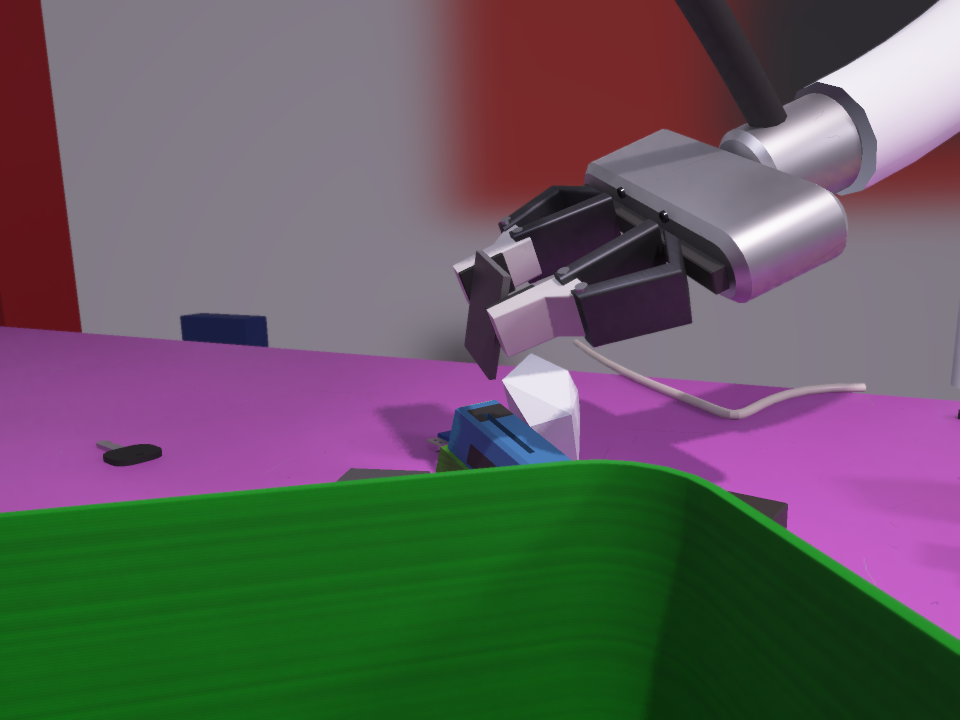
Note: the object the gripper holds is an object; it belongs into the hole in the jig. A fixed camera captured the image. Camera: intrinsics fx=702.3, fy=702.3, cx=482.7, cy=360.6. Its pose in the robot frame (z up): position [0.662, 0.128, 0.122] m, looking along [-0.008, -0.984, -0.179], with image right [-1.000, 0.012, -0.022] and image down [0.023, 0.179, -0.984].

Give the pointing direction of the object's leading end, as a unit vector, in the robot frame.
[0.14, -0.24, -0.96]
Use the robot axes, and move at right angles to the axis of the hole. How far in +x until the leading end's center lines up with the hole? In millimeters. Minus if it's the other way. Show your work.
Move right ≈ 18.5 mm, along [-0.97, 0.08, -0.24]
Move away from the camera ≈ 2.7 mm, along [-0.13, -0.96, 0.24]
x: 18.5 × -0.97 + 2.7 × -0.13 = -18.3 mm
Final answer: -18.3
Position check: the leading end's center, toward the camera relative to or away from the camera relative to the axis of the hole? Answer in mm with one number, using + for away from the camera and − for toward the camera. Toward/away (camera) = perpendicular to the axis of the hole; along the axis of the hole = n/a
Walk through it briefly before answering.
Leading end at (479,362), hole at (508,432)
Gap along the axis ≈ 31.1 mm
Pushed straight in, it lands at (465,426)
Its miss has a component of 3.2 px toward the camera
Scale that way ≈ 1.18 px/mm
Offset = 3.2 / 1.18 = 2.7 mm
Final answer: -2.7
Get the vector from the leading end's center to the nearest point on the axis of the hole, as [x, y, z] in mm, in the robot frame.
[-18.3, -1.2, -3.7]
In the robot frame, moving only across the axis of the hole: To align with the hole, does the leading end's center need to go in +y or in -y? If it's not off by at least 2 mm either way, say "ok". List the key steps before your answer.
Move right ≈ 18.5 mm, along [-0.97, 0.08, -0.24]
Move away from the camera ≈ 2.7 mm, along [-0.13, -0.96, 0.24]
y: 18.5 × 0.08 + 2.7 × -0.96 = -1.1 mm
Final answer: ok
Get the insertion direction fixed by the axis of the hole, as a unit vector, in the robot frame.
[0.21, -0.26, -0.94]
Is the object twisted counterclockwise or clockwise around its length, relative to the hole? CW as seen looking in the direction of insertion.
Clockwise
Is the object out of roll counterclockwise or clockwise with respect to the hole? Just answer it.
Clockwise
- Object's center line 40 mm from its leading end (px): (491,269)
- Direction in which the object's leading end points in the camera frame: [-0.13, 0.90, 0.41]
